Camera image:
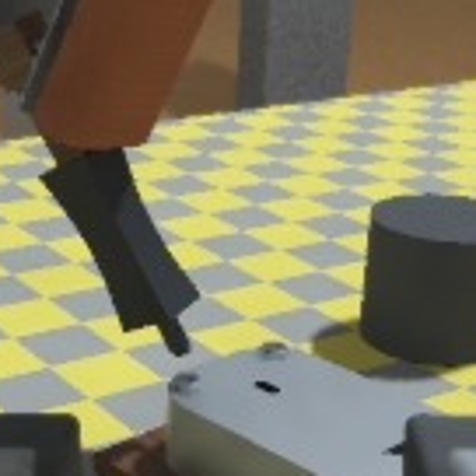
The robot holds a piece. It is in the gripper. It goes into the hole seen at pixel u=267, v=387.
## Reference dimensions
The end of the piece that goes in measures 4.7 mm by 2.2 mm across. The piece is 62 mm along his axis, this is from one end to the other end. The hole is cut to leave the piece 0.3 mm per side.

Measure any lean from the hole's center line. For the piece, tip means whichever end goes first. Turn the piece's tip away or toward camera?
away

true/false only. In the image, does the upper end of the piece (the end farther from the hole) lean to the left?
true

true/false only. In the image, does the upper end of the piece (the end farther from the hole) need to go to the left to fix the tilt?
false

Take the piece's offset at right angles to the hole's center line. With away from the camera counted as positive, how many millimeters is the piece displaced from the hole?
7 mm

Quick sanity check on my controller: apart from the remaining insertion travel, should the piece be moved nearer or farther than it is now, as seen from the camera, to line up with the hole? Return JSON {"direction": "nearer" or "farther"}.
{"direction": "nearer"}

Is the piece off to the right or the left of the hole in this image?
The left
